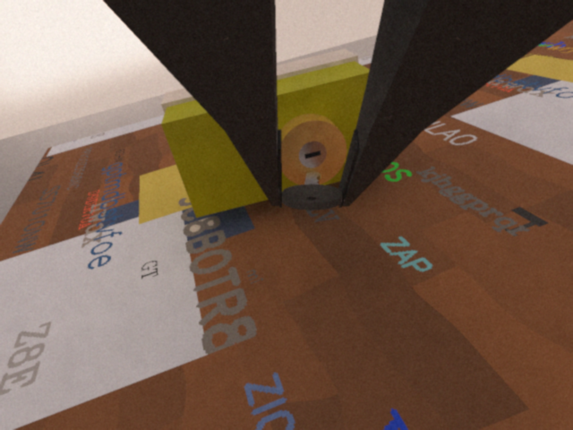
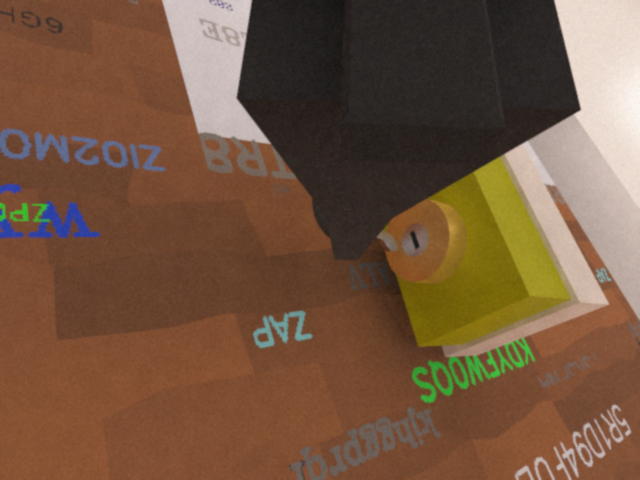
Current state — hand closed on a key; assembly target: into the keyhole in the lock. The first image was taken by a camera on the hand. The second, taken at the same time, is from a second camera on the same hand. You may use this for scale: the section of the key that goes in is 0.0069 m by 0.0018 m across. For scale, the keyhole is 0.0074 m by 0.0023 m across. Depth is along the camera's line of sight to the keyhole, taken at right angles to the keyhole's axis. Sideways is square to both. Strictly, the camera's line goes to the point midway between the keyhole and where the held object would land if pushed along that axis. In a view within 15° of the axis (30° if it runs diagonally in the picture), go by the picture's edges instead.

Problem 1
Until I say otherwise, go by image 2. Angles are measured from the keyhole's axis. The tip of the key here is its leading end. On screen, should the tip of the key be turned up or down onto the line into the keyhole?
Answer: up
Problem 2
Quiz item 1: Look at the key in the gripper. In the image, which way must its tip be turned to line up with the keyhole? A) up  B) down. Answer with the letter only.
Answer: A
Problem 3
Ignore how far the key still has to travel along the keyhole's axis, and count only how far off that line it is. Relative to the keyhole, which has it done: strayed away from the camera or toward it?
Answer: away
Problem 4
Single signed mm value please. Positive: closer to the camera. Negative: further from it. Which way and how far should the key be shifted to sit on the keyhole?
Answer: 7.8
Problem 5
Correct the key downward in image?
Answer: No
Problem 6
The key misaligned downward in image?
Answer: Yes
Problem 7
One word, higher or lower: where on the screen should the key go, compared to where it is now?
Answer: higher
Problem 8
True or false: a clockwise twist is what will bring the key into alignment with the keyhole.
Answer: False
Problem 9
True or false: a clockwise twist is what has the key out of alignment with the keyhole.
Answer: True
